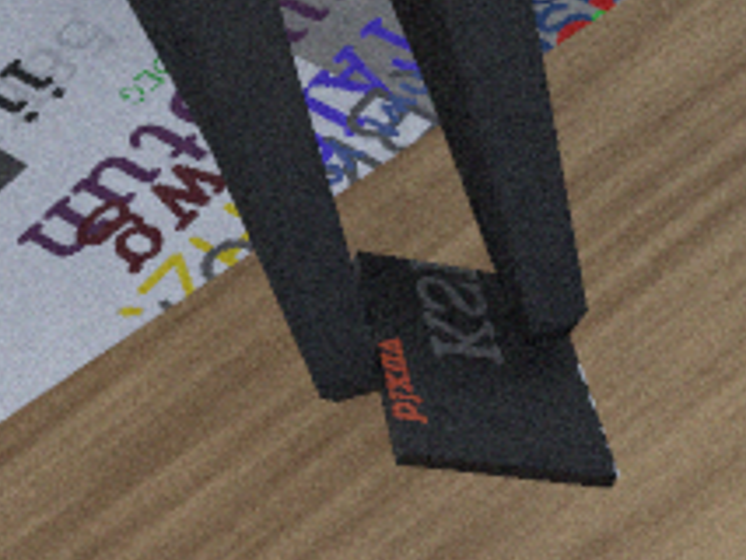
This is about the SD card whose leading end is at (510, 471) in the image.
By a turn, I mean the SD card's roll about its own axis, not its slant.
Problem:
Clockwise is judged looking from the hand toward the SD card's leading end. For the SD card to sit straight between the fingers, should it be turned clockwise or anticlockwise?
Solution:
clockwise
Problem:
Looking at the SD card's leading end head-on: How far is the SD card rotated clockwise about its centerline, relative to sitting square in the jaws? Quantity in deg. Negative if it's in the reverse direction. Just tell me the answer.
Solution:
23
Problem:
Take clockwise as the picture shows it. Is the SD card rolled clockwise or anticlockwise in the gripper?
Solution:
clockwise
